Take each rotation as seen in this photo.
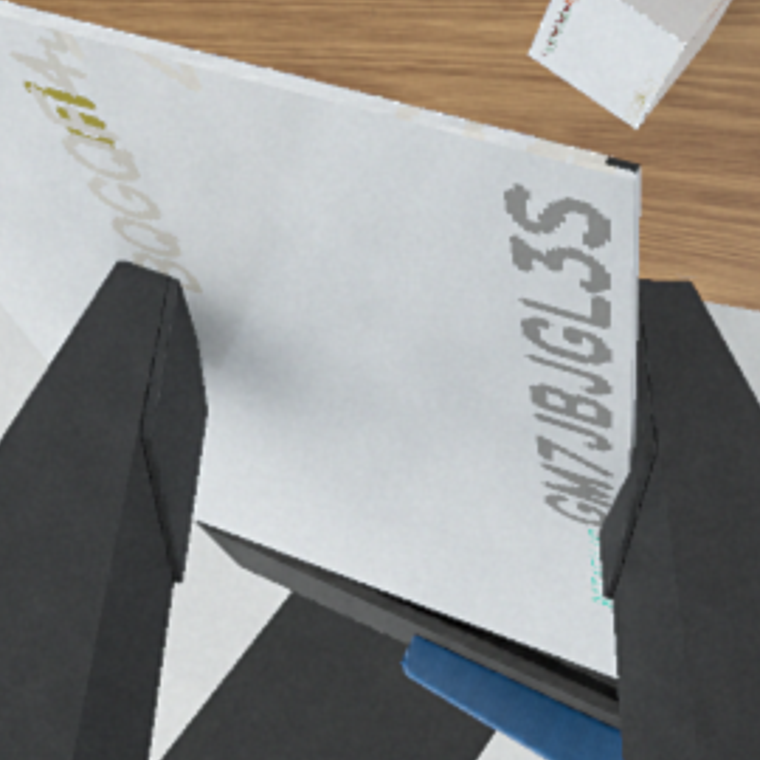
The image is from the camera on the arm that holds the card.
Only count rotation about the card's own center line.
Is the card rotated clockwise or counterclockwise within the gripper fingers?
Clockwise

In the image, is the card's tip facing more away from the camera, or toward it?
Away

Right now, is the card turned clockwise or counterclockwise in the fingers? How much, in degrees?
Clockwise, 21.7°
